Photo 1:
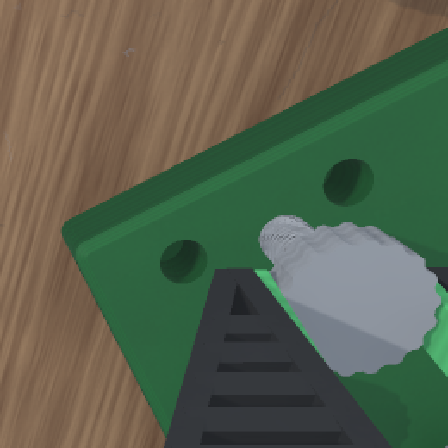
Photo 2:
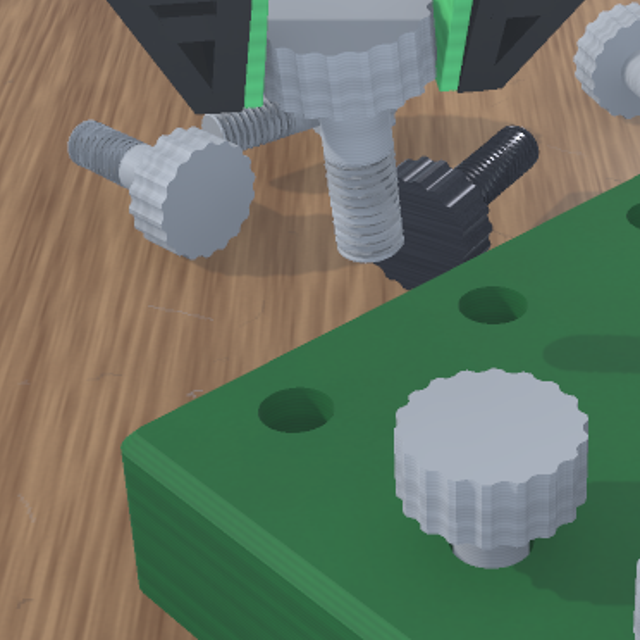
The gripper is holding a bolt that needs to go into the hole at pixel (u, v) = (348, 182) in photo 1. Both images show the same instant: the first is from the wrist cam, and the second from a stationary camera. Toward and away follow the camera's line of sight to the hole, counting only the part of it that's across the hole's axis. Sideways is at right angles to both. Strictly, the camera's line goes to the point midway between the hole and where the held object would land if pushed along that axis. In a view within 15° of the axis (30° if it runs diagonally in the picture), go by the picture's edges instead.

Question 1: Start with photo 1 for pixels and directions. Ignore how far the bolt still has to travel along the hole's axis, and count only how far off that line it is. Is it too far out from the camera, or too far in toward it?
Too far in toward the camera, 12.7 mm.

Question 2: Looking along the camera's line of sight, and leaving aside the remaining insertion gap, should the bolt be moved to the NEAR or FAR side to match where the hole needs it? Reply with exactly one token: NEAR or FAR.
FAR

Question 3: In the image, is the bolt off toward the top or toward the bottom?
Bottom

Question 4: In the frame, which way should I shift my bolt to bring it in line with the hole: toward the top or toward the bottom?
top

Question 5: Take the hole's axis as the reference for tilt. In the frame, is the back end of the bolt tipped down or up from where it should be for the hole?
down

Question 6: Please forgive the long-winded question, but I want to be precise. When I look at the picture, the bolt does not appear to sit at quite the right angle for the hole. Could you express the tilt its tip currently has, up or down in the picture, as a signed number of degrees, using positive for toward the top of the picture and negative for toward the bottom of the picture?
+6°

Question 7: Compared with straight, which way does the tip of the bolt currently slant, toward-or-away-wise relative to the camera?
Away from the camera

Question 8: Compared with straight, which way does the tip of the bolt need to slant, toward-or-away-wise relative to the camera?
Toward the camera

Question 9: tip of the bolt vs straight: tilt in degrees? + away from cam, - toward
+3°
